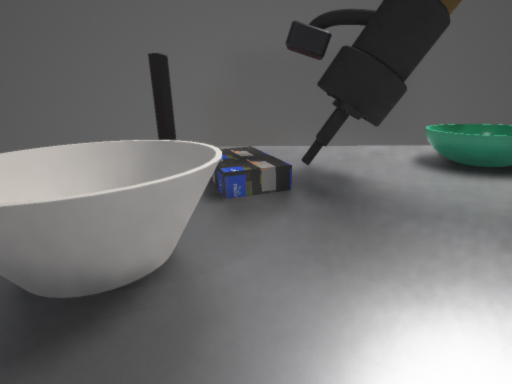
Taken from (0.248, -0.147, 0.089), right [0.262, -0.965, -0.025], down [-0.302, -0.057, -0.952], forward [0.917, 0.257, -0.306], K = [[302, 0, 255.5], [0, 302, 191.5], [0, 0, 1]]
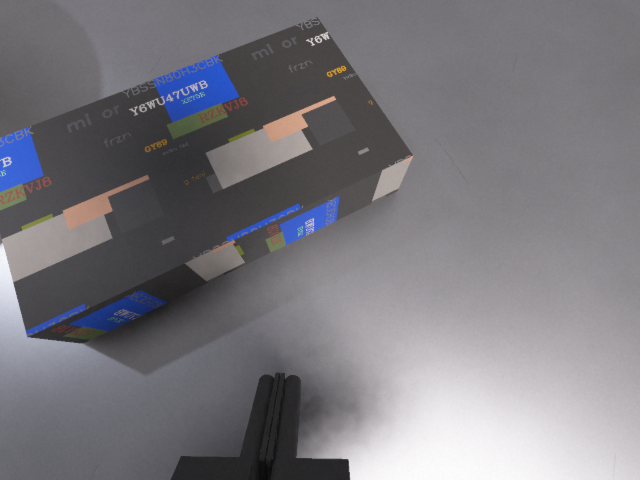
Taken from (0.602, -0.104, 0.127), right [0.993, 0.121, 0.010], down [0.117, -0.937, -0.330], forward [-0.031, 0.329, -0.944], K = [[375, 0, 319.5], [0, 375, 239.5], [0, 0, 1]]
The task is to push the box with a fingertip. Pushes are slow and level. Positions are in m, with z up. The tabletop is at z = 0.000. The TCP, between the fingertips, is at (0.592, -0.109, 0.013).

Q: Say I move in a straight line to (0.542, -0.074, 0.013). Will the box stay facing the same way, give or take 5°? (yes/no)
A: no

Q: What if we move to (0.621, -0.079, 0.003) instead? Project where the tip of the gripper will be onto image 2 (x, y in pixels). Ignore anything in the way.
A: (382, 300)
